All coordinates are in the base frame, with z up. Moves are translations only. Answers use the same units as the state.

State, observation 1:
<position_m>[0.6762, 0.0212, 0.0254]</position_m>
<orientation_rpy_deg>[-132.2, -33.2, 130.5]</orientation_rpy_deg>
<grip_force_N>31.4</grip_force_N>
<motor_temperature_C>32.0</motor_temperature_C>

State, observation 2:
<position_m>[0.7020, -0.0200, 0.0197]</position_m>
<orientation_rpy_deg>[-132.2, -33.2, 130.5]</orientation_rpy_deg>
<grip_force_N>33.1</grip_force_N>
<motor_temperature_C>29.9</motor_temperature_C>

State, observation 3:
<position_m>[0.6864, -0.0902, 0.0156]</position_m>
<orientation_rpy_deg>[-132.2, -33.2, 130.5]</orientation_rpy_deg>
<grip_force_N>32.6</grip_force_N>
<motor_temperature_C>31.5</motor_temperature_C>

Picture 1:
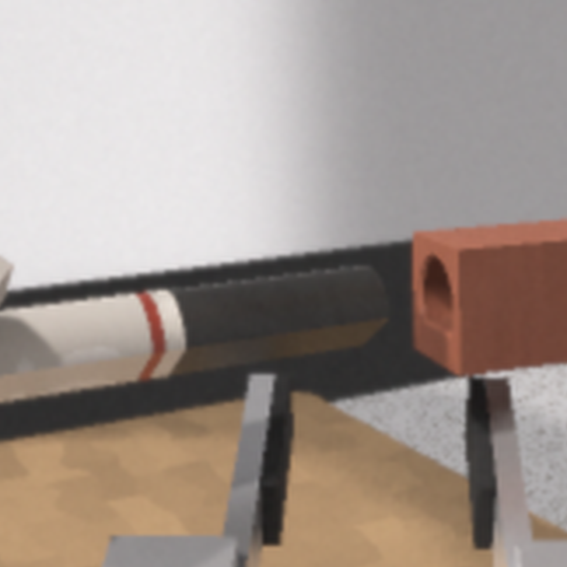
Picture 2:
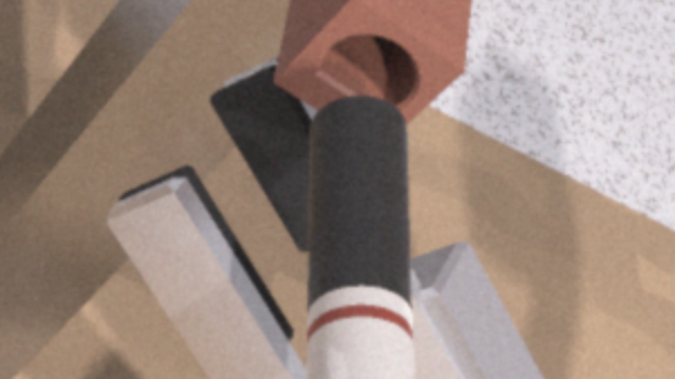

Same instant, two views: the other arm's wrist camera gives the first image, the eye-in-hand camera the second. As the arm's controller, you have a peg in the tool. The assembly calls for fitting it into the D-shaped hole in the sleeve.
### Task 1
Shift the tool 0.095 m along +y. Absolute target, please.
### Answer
[0.6864, 0.0048, 0.0156]
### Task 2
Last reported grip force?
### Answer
32.6 N
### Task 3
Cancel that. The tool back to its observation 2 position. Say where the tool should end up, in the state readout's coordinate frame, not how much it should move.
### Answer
[0.7020, -0.0200, 0.0197]
